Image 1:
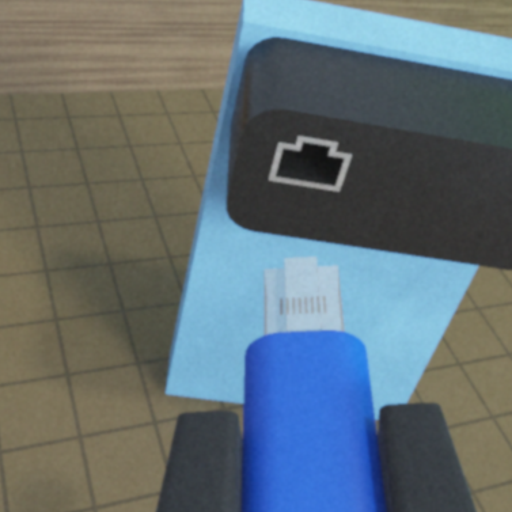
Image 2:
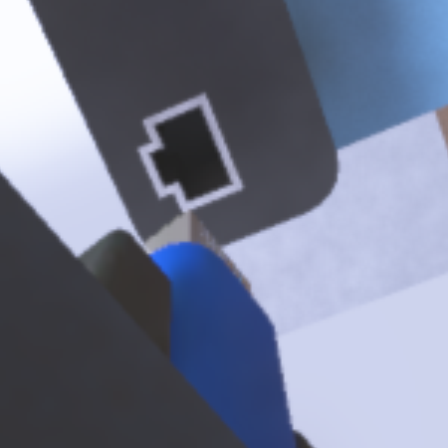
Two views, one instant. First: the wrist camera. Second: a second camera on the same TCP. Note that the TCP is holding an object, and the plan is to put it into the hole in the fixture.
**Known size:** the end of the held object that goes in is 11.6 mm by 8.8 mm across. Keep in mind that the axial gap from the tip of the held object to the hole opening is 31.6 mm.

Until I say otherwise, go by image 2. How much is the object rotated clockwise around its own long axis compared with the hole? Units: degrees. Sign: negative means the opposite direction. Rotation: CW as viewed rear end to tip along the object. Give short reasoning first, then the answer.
Across its tip, its midline runs from (168, 284) to (228, 240)
Matched to the hole, that would run from (163, 276) to (233, 248)
So it's rolled about 15° counterclockwise
Final answer: -15

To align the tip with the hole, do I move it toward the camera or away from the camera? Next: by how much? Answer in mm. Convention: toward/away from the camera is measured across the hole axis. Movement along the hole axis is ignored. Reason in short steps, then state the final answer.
Image 2: tip at (197, 262), hole at (193, 154)
Image 1: tip at (301, 280), hole at (309, 167)
Let g be the gap along the axis, d the offset away from image 2's camera, and s the offset to the right in image 2
s ≈ 0.0 mm
In image 2 it looks 12.1 mm out along the axis: 0.28 g + 0.96 d = 12.1
In image 1 it looks 18.0 mm out along the axis: 0.62 g - 0.48 d + 0.63 s = 18.0
Solving: g = 31.6 mm, d = 3.4 mm
Final answer: Toward, 3.4 mm
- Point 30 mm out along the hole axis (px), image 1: (317, 280)
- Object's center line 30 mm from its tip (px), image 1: (310, 447)
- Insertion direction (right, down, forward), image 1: [0.00, -0.63, 0.78]
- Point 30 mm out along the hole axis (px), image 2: (196, 231)
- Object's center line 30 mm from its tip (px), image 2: (202, 387)
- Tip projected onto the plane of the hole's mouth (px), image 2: (194, 177)
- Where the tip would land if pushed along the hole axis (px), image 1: (295, 160)

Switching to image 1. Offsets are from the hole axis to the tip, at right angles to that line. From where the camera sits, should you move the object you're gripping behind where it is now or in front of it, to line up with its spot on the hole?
Behind

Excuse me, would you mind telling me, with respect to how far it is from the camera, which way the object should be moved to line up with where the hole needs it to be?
Farther from the camera

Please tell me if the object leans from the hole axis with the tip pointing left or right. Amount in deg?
0°

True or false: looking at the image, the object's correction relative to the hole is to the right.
True

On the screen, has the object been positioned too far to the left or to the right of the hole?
It has been positioned too far to the left.
